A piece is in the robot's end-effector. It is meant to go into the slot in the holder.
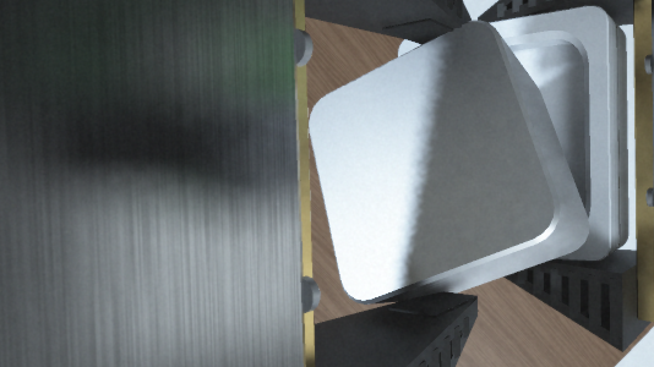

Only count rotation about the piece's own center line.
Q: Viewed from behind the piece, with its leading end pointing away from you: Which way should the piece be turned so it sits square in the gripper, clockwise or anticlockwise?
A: Clockwise
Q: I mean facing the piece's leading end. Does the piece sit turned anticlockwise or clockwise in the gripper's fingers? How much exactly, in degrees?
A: 22° clockwise
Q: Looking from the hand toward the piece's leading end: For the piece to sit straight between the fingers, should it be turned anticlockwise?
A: No
